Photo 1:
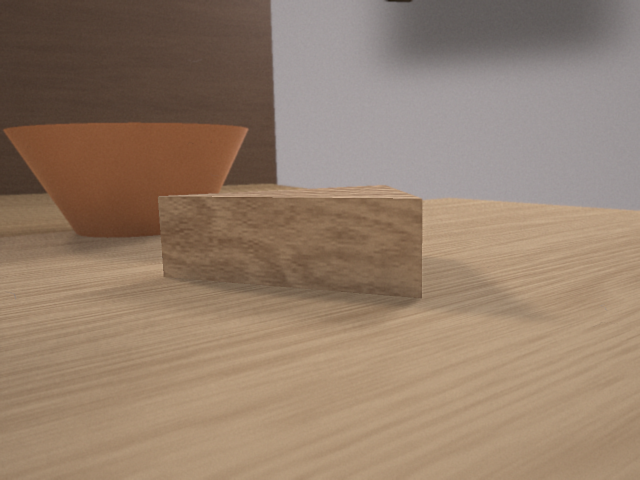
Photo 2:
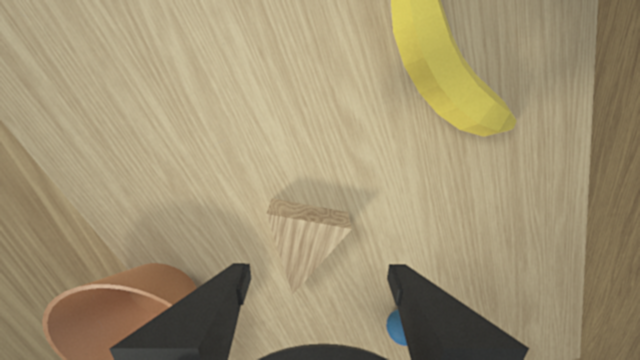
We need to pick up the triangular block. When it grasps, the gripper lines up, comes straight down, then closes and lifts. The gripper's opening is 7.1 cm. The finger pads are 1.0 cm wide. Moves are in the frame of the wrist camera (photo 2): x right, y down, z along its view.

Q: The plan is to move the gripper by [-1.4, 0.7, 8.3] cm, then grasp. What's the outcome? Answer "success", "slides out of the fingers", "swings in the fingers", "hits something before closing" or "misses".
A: success

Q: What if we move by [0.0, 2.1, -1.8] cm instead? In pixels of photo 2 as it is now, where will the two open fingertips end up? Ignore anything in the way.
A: [240, 331] and [397, 331]

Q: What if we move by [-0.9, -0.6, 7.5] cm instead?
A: [264, 231] and [352, 231]

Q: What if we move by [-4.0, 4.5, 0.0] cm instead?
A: [173, 356] and [310, 356]

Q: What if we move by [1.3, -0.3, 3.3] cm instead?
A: [284, 247] and [394, 248]

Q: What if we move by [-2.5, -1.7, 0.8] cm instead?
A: [210, 234] and [339, 235]

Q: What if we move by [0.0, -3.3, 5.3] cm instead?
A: [270, 199] and [368, 200]

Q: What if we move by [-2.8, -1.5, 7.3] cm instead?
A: [240, 219] and [328, 220]

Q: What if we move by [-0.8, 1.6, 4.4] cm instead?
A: [256, 271] and [359, 271]
